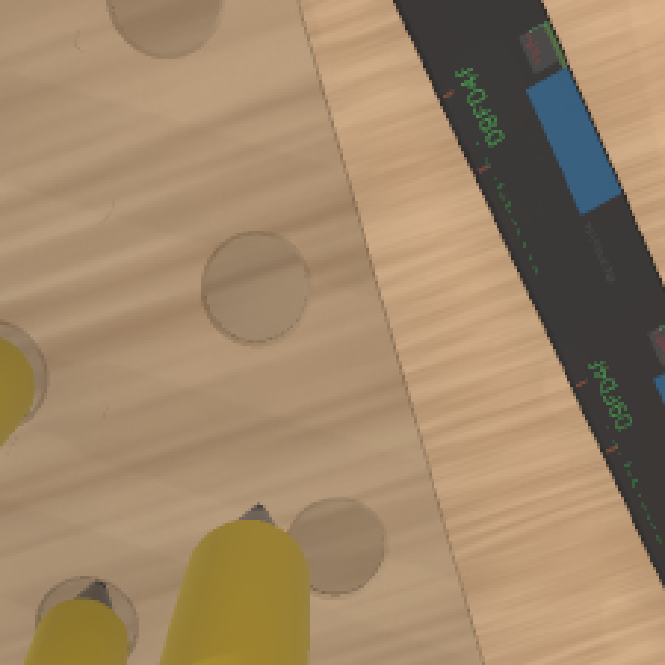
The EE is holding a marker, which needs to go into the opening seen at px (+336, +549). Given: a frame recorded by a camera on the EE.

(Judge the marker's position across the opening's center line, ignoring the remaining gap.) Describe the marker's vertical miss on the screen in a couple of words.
Too far up

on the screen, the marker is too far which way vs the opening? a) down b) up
b

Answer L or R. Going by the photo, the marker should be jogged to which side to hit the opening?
R

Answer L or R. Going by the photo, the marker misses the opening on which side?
L

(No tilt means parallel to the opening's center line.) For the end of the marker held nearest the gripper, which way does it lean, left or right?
left

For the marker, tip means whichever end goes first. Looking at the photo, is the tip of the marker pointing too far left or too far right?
It's pointing too far right.
